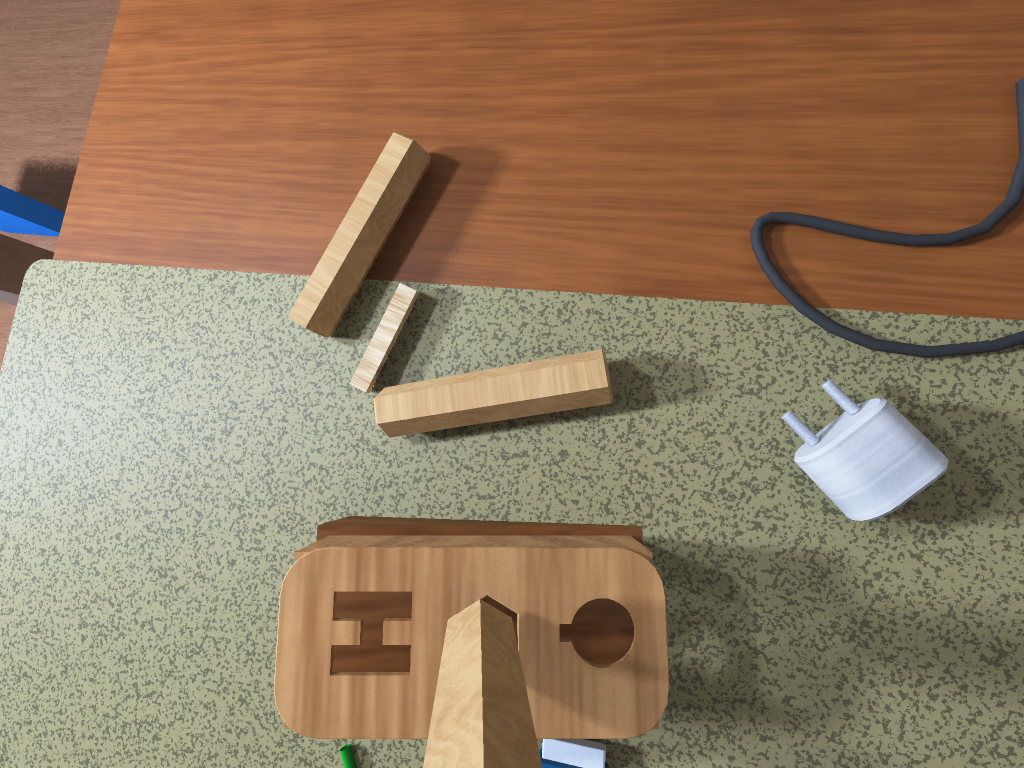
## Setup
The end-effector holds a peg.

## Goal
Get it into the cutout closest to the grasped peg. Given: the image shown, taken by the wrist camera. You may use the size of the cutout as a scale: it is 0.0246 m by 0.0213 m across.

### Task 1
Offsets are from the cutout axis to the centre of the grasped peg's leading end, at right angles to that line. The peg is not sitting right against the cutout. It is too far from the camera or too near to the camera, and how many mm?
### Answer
Too near to the camera, by 2.1 mm.

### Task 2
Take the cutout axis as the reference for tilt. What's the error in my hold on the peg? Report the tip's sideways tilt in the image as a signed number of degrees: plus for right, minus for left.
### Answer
-4°

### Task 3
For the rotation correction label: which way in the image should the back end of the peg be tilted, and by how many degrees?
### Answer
Left, 4°

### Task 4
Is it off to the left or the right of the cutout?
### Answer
left
